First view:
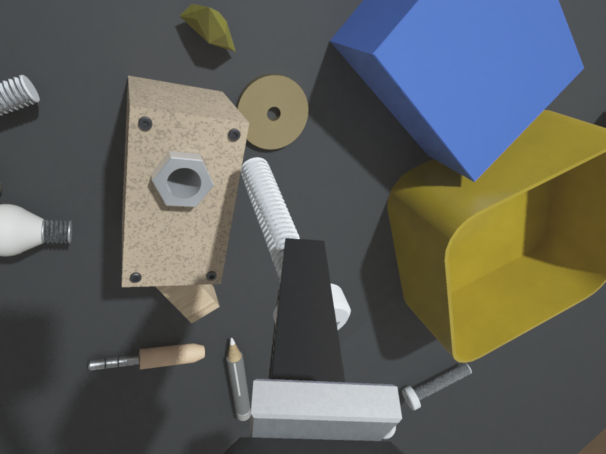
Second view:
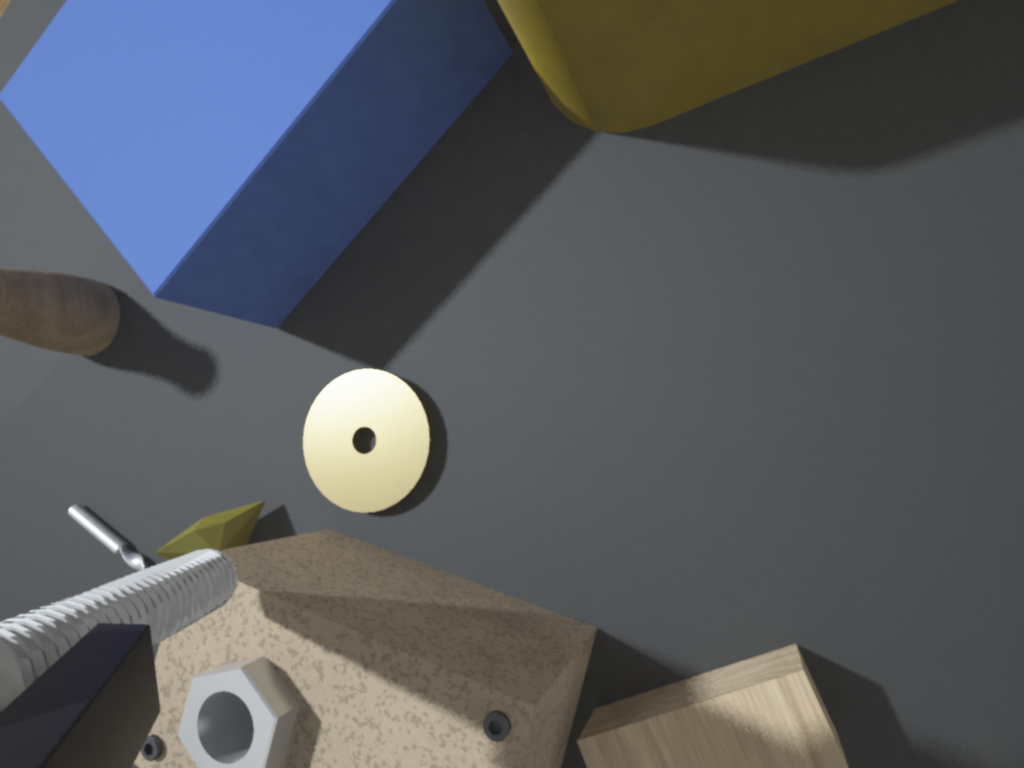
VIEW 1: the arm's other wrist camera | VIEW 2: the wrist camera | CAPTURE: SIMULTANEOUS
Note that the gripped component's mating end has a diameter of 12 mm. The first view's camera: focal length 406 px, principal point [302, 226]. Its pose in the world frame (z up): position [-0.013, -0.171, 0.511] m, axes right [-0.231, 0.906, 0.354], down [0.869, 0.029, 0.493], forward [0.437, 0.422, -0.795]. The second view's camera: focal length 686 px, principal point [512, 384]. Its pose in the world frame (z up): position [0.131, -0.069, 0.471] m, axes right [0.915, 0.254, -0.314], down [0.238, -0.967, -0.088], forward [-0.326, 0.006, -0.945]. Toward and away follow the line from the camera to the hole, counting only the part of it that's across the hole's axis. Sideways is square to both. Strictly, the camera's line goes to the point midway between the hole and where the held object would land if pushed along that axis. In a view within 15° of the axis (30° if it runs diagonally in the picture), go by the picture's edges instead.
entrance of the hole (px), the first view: [184, 183]
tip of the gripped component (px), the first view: [254, 168]
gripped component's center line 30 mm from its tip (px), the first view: [275, 221]
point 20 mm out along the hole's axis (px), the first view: [191, 206]
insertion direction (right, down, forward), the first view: [-0.35, -0.49, 0.79]
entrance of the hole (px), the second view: [225, 727]
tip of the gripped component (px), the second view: [208, 579]
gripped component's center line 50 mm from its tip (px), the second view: [24, 665]
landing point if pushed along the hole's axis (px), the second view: [219, 576]
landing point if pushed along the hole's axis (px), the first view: [252, 165]

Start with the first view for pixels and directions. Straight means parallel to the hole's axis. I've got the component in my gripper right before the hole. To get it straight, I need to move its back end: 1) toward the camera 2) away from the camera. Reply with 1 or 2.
1

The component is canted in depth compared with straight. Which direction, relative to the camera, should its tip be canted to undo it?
Away from the camera
